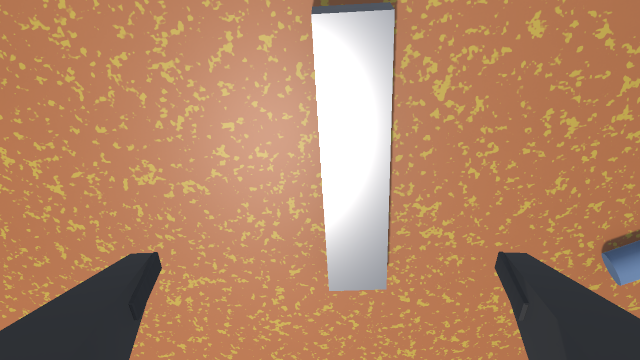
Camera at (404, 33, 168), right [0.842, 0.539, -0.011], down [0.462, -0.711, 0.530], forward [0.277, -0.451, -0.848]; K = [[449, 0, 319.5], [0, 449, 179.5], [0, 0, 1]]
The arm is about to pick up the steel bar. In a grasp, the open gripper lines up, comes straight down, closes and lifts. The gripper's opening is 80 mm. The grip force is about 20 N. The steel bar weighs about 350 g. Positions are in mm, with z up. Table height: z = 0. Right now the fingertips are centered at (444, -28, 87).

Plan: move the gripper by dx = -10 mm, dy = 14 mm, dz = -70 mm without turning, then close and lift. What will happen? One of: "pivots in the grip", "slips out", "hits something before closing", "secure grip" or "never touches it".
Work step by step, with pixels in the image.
Open fingertips: (210, 87) and (438, 86)
Their height above the table: 17 mm
Way in: clear.
Between the pads: nothing. They close 4 mm short of it.
Answer: never touches it
